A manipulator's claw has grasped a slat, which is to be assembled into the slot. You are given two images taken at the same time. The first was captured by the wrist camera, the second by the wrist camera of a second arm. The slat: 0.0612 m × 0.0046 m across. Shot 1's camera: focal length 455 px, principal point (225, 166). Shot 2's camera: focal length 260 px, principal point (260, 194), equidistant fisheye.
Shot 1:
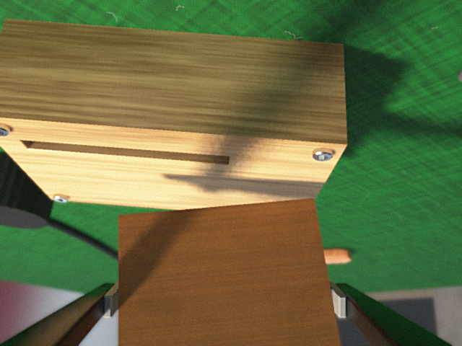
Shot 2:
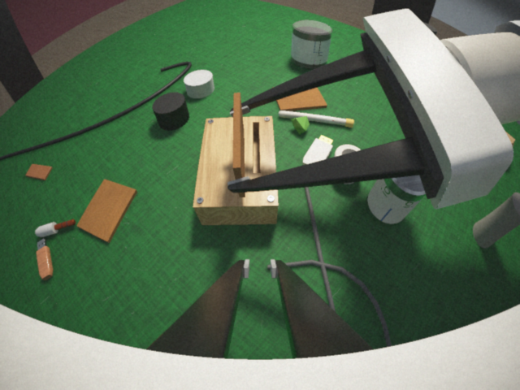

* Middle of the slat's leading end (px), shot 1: (217, 208)
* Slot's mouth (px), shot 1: (126, 152)
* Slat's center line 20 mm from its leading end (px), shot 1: (222, 271)
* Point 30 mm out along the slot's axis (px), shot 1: (108, 249)
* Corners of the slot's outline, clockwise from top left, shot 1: (20, 140), (229, 156), (228, 165), (27, 149)
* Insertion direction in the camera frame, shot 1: [0.08, -0.91, 0.41]
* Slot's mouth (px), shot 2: (256, 145)
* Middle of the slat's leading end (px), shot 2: (241, 162)
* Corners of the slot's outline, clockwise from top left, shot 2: (252, 122), (259, 121), (260, 172), (252, 173)
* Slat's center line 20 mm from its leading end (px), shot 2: (240, 149)
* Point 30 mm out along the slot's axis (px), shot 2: (255, 121)
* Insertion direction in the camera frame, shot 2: [0.01, 0.52, 0.86]
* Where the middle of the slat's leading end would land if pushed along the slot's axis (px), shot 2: (242, 170)
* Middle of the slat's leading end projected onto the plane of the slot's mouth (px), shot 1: (220, 175)
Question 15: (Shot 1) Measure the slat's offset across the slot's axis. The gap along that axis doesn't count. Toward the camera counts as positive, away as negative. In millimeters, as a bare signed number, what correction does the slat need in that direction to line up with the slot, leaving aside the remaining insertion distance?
7.7
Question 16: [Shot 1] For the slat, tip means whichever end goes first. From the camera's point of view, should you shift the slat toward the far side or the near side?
The near side
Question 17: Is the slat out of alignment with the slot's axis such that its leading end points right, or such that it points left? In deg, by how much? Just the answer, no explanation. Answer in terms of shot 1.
10° left
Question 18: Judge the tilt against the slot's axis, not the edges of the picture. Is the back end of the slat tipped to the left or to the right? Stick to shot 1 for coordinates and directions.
right
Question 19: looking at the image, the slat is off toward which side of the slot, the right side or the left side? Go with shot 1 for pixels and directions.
the right side
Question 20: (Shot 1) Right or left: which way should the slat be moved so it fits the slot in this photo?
left
